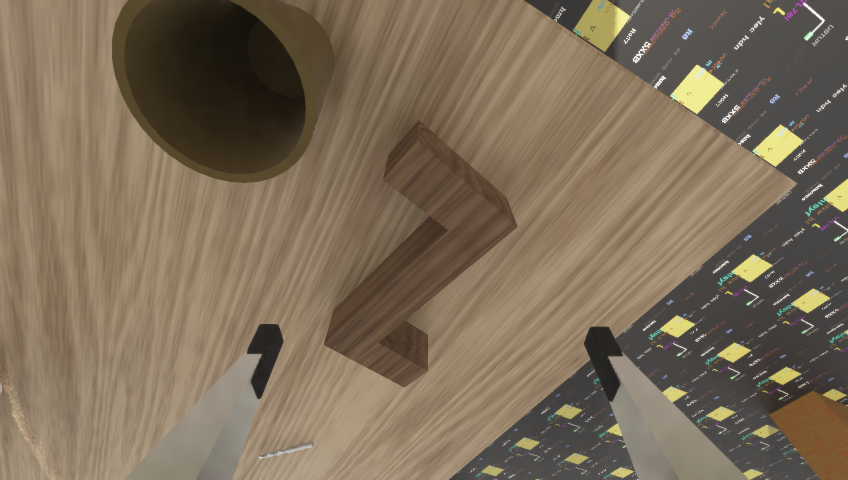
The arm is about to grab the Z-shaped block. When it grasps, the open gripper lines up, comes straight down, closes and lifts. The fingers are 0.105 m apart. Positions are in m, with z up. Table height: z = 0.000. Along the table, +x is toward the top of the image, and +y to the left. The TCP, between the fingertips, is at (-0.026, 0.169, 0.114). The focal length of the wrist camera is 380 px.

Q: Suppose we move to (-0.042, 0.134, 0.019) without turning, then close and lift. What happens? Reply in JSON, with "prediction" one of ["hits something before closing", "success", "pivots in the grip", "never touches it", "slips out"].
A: {"prediction": "success"}

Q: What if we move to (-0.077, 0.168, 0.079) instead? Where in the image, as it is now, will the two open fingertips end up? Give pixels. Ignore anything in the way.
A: (328, 349) and (538, 350)

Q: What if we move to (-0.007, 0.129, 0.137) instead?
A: (392, 349) and (783, 352)
